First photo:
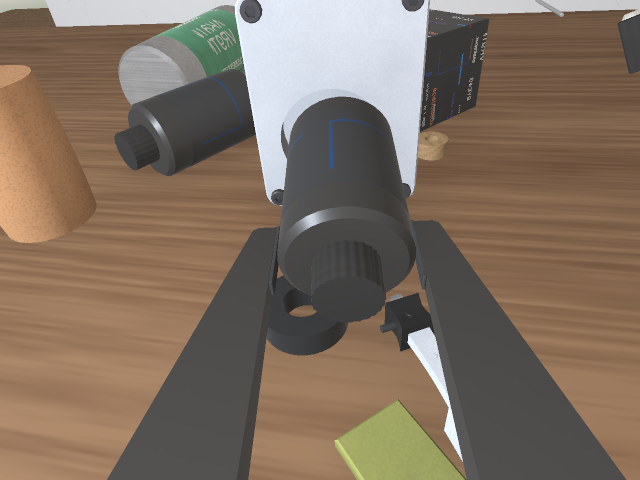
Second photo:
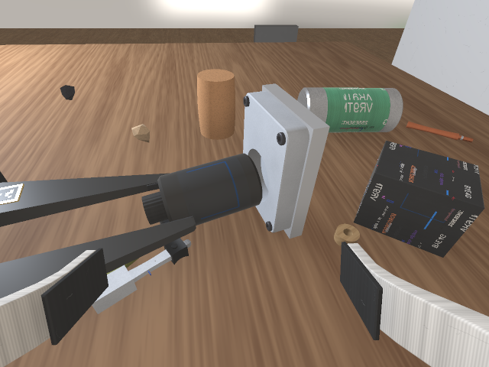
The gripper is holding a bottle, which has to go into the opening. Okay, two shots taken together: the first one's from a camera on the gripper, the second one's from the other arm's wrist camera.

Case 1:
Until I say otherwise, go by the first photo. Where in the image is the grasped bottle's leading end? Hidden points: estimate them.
(340, 142)

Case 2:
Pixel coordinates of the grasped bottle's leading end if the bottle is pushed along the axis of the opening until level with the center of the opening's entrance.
(340, 136)

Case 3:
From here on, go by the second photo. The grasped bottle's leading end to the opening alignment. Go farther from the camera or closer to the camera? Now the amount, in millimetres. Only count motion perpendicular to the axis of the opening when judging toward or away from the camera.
3.2 mm farther

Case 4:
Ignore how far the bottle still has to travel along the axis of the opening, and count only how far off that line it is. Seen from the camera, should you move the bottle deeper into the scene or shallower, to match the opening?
Deeper

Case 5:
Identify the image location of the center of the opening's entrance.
(256, 175)

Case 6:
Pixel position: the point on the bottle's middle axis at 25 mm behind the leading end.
(218, 188)

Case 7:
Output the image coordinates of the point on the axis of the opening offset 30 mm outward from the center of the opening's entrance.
(216, 184)

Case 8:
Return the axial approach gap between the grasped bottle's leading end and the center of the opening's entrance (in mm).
4.7

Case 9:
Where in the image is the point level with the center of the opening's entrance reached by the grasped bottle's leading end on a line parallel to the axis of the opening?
(258, 177)

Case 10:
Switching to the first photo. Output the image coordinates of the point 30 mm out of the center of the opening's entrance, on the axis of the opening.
(331, 181)

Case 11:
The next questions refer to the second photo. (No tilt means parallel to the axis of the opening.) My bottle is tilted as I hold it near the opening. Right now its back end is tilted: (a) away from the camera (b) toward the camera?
a

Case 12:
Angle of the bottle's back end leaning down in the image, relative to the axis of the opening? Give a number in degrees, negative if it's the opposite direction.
+4.3

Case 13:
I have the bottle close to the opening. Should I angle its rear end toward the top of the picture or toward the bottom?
Top

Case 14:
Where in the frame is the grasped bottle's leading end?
(252, 178)

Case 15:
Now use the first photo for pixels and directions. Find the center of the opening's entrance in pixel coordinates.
(331, 139)
